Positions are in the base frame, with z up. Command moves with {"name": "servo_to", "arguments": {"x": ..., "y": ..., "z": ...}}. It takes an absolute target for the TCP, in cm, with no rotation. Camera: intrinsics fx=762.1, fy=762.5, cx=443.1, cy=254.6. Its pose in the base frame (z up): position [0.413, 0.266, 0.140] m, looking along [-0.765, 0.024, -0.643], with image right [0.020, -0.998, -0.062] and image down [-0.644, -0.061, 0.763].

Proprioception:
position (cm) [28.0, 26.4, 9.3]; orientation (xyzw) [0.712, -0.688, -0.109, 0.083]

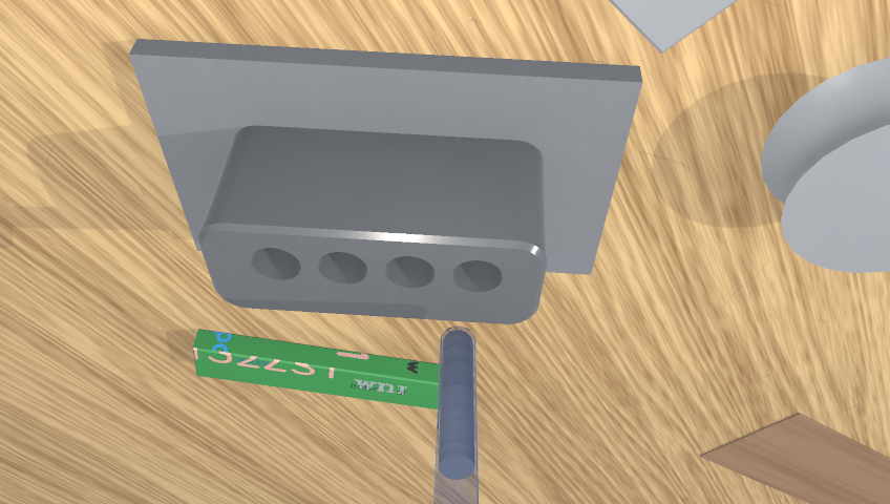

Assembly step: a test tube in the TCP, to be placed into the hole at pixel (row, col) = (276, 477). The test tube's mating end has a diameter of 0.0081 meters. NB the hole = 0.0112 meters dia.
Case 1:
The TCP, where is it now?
[28.0, 26.4, 9.3]
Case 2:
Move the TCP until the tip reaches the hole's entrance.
{"name": "servo_to", "arguments": {"x": 29.3, "y": 26.1, "z": 8.5}}
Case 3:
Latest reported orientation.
[0.712, -0.688, -0.109, 0.083]
